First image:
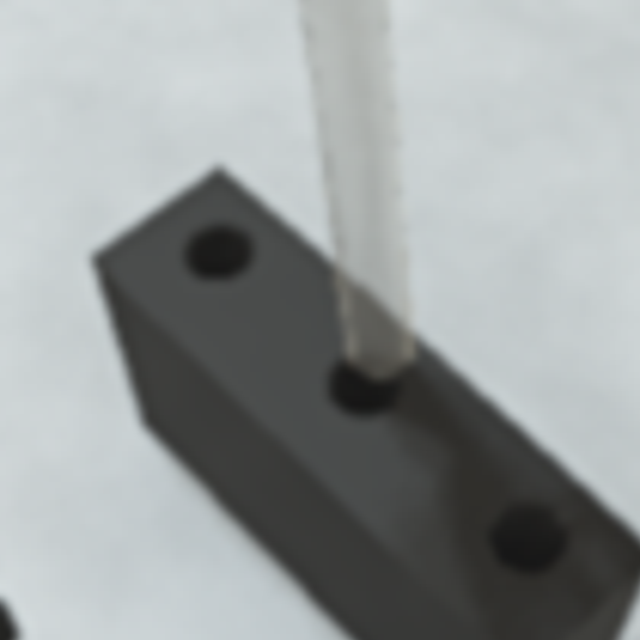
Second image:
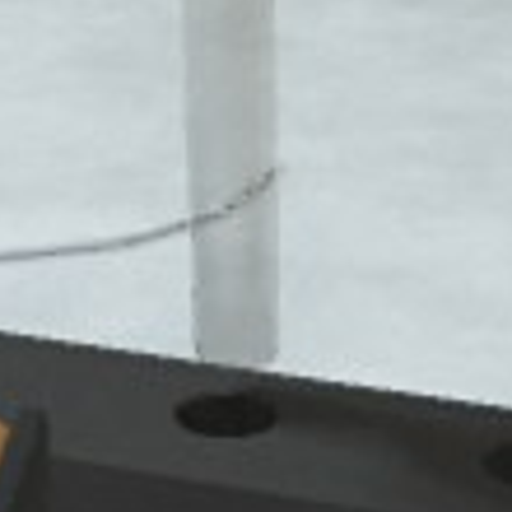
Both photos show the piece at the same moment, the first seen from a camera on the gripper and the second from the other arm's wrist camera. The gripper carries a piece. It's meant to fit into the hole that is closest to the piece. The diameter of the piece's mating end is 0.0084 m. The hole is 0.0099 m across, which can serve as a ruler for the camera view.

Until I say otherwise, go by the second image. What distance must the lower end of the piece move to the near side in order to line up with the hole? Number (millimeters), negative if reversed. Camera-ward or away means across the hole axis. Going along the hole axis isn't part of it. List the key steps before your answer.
The second image: tip at (237, 353), hole at (226, 413)
The first image: tip at (380, 352), hole at (365, 384)
Let g be the gap along the axis, d the offset away from the second image's camera, and s the offset to the right in the second image
s ≈ 1.0 mm
In the second image it looks 5.8 mm out along the axis: 0.9 g + 0.44 d = 5.8
In the first image it looks 2.1 mm across the axis (right is positive): 0.5 d + 0.86 s = 2.1
Solving: g = 5.2 mm, d = 2.5 mm
=> 2.5
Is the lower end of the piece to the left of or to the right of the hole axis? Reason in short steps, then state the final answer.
Tip at (237, 353), hole at (226, 413)
Gap along the axis ≈ 5.2 mm
Pushed straight in, it lands at (237, 402)
Its miss has a component of 10.6 px right
Scale that way ≈ 10.19 px/mm
Offset = 10.6 / 10.19 = 1.0 mm
=> right
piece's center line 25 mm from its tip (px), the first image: (369, 235)
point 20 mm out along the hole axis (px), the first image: (362, 297)
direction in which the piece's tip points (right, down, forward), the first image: [0.13, 0.43, 0.89]
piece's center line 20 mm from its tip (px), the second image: (232, 157)
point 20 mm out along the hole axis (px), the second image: (228, 218)
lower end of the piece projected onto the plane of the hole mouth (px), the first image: (380, 373)
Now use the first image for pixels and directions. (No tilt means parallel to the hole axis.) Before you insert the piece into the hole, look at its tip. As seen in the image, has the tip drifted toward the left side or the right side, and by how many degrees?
The right side, 3 degrees
